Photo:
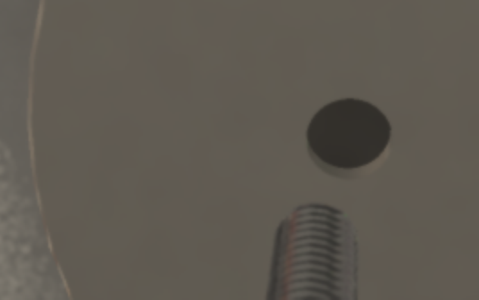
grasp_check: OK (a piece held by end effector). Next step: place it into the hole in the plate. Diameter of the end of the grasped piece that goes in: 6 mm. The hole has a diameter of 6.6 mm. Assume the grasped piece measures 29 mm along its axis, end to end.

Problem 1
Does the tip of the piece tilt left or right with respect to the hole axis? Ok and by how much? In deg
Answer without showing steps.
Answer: 3° right

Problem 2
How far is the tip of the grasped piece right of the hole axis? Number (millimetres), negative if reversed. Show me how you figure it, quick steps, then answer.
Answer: Tip at (316, 239), hole at (349, 139)
Gap along the axis ≈ 8.7 mm
Pushed straight in, it lands at (315, 176)
Its miss has a component of 35.0 px left
Scale that way ≈ 13.04 px/mm
Offset = 35.0 / 13.04 = 2.7 mm
Answer: -2.7

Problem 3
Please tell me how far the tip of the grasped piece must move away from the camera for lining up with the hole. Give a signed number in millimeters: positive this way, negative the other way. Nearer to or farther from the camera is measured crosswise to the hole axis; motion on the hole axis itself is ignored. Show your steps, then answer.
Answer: Tip at (316, 239), hole at (349, 139)
Gap along the axis ≈ 8.7 mm
Pushed straight in, it lands at (315, 176)
Its miss has a component of 35.4 px away from the camera
Scale that way ≈ 12.09 px/mm
Offset = 35.4 / 12.09 = 2.9 mm
Answer: -2.9

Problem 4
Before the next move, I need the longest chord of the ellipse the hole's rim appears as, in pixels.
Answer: 87

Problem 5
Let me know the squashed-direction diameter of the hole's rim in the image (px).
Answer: 80

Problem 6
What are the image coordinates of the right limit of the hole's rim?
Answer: (392, 137)

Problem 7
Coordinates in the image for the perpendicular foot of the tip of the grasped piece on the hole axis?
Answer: (353, 198)

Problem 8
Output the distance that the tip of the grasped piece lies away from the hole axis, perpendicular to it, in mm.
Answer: 4.0
